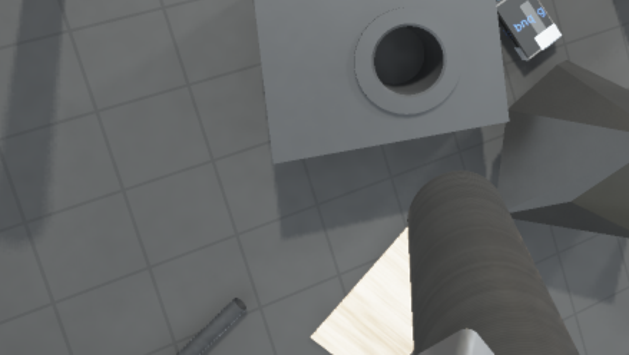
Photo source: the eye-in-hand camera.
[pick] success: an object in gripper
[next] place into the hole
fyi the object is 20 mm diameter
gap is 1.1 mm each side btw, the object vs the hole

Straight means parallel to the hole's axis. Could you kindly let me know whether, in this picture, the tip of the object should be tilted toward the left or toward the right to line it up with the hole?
The tip should be tilted toward the left.

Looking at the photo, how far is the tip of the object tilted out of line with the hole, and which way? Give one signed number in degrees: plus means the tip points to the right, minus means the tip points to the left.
7°

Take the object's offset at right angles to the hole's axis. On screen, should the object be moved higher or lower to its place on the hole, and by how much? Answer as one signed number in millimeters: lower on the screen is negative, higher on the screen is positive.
+28.1 mm

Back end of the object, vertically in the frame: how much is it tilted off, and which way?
4°, down

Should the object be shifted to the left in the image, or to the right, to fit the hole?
It should be shifted to the right.

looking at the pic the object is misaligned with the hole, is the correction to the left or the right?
to the right
